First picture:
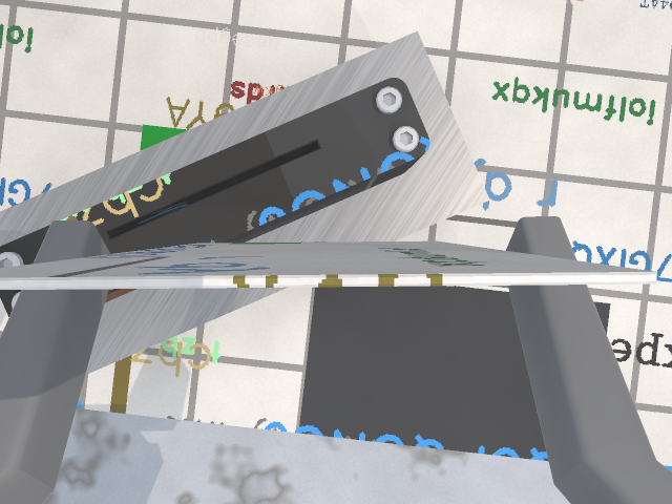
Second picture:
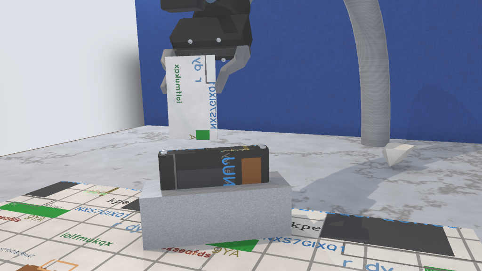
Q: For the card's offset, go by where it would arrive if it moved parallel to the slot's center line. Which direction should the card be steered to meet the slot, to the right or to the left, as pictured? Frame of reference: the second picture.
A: It should be steered to the right.
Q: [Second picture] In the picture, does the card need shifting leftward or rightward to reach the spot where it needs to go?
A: It needs shifting rightward.
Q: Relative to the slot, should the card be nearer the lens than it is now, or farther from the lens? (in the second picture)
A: Nearer
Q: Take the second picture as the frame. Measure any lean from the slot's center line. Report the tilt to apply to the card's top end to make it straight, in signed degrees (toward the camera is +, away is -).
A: +2°
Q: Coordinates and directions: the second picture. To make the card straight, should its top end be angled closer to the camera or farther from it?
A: It should be angled closer to the camera.
